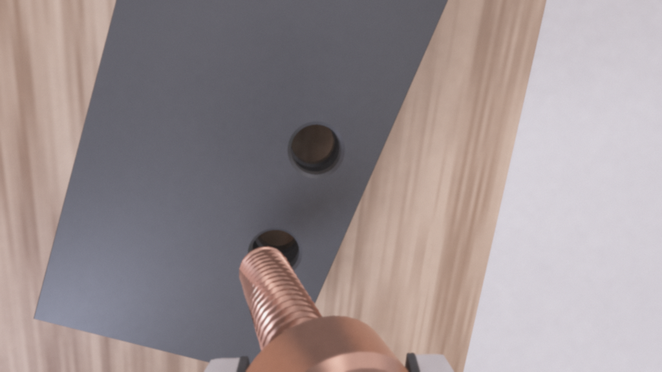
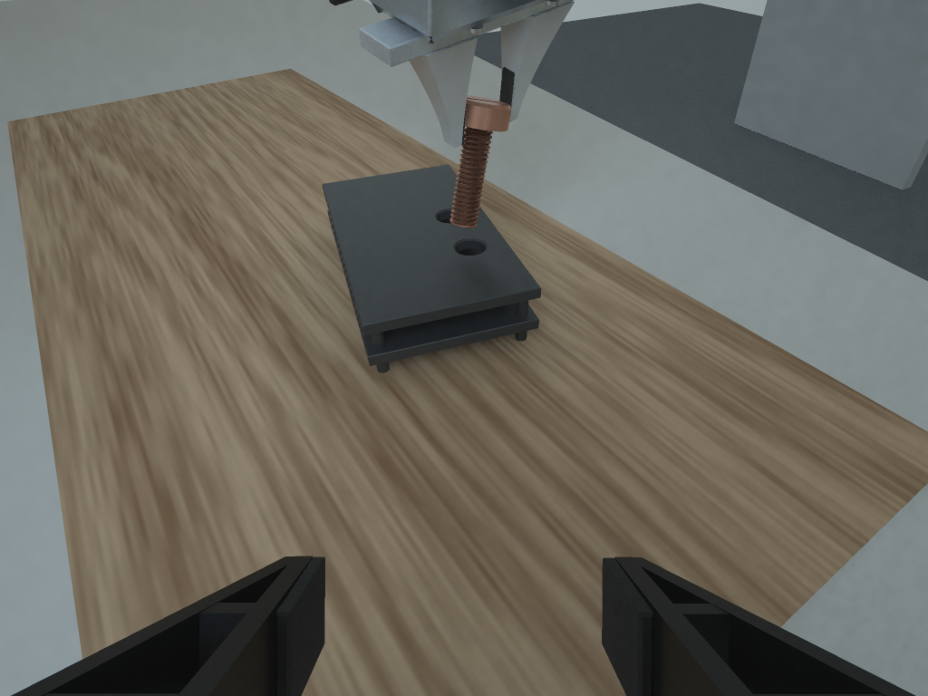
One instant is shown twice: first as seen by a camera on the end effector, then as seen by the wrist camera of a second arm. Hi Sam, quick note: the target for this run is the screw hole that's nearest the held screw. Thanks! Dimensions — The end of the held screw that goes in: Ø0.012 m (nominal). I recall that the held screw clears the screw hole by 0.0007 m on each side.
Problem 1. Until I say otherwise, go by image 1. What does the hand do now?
Tilt the held screw's rear end 14.9° to the left and 3.6° further from the camera, pivoting on its tip. Shift the held screw 2.6 mm to the right and 1.1 mm further from the camera. Then guide it straight in.
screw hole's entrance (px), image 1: (275, 253)
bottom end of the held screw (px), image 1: (263, 268)
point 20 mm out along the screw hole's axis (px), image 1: (271, 291)
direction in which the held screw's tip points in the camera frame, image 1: [-0.37, -0.21, 0.91]
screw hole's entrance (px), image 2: (470, 246)
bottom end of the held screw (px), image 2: (463, 223)
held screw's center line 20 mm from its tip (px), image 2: (470, 176)
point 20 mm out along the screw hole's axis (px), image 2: (469, 204)
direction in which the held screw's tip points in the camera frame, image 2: [-0.16, 0.86, 0.48]
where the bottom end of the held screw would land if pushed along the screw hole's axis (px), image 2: (464, 247)
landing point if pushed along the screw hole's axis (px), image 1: (266, 248)
